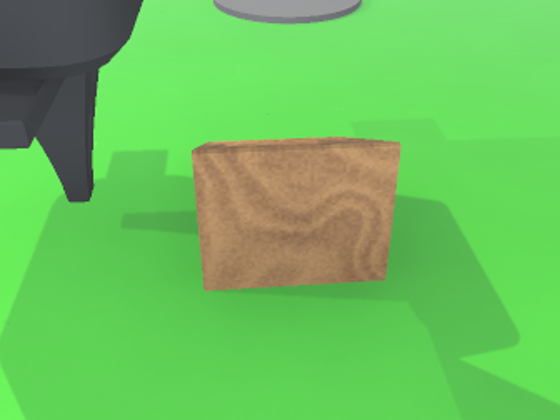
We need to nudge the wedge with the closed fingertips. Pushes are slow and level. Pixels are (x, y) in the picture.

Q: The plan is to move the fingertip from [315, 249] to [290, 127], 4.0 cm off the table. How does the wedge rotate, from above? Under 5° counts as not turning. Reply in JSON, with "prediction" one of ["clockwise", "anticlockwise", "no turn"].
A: {"prediction": "no turn"}
